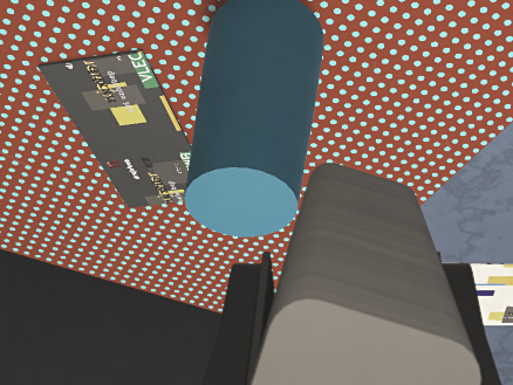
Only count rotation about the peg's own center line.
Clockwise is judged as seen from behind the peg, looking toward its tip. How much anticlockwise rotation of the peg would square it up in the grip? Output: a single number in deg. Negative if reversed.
17
